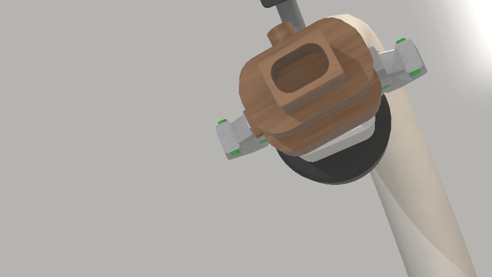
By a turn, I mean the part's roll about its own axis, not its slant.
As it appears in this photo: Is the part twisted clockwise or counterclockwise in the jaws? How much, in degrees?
5° counterclockwise
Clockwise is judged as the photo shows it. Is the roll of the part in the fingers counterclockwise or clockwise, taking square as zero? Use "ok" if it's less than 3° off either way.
Counterclockwise
